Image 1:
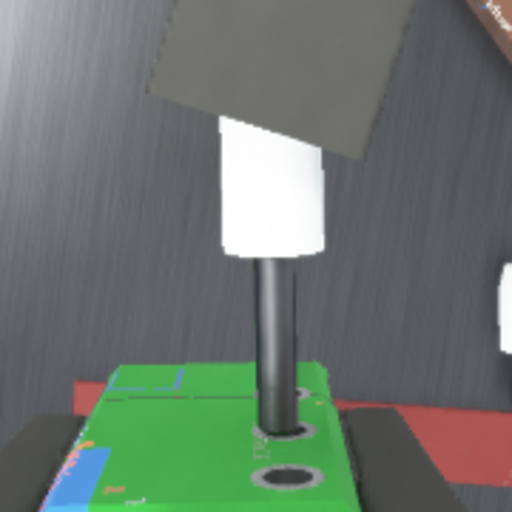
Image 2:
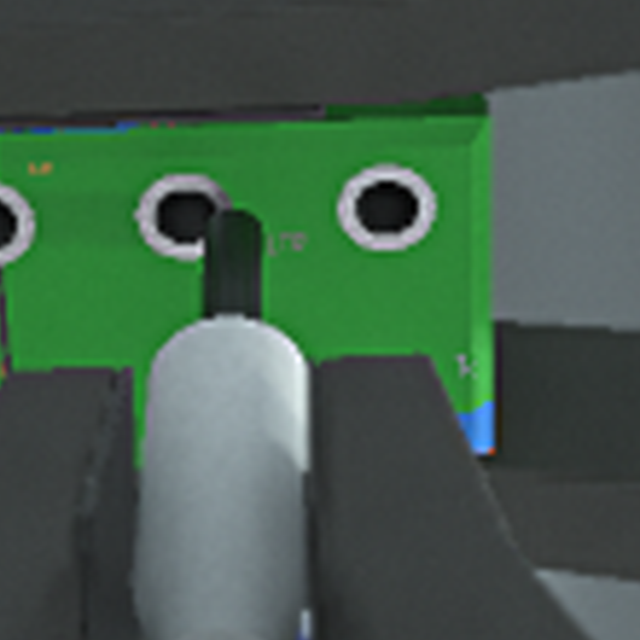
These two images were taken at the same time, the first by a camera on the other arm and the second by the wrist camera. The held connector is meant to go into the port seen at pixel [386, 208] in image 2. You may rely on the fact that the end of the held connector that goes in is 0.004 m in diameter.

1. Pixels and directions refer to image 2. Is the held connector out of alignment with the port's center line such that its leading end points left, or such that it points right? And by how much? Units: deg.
0.0°
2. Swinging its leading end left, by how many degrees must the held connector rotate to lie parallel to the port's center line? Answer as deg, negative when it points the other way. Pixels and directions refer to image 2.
0.0
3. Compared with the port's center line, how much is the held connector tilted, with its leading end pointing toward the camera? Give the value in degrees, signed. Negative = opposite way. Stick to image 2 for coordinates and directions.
0.0
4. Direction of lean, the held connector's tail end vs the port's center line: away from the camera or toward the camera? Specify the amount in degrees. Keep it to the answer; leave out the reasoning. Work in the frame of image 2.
0.0°
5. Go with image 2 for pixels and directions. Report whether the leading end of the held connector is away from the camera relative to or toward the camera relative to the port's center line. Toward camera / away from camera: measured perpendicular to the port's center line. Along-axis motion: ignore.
Away
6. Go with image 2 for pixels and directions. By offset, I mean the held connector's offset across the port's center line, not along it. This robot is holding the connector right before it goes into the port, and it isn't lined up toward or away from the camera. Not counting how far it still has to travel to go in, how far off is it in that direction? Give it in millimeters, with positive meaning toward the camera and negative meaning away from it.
-0.8 mm
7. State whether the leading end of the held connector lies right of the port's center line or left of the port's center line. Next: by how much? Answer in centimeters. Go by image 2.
1.04 cm left
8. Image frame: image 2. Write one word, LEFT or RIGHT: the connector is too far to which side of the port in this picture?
LEFT
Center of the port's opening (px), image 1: (287, 477)
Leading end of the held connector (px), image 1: (278, 431)
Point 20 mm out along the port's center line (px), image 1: (282, 253)
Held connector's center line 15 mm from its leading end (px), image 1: (274, 279)
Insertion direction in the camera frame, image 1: [0.02, 1.00, 0.03]
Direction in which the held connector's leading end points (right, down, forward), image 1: [0.02, 1.00, 0.03]
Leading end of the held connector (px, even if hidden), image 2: (234, 229)
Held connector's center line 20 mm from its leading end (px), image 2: (228, 405)
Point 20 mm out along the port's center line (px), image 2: (401, 380)
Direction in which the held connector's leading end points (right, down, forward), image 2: [-0.02, -0.36, 0.93]
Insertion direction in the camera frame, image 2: [-0.02, -0.36, 0.93]
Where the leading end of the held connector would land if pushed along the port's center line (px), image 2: (234, 222)
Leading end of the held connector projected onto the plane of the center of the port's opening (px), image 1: (278, 440)
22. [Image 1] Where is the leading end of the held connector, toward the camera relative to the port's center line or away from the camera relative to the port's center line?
Away
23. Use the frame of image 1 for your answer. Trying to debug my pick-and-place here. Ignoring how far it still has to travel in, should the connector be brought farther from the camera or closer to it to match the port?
Closer
